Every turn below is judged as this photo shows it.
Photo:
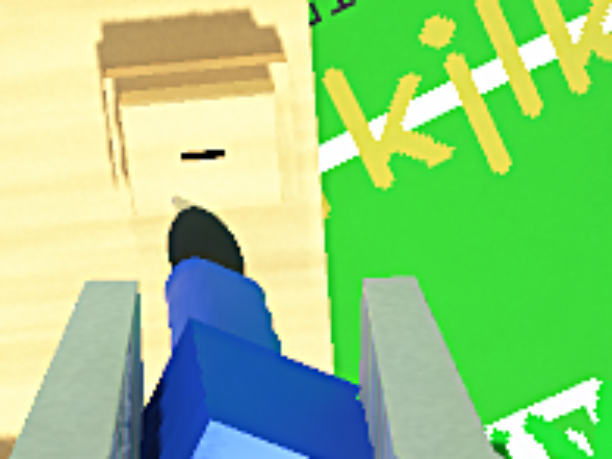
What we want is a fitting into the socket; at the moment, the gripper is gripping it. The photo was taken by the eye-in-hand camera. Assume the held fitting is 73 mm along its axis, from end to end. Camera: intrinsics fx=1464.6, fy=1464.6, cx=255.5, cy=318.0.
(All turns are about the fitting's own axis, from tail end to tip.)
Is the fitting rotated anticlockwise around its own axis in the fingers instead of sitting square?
No
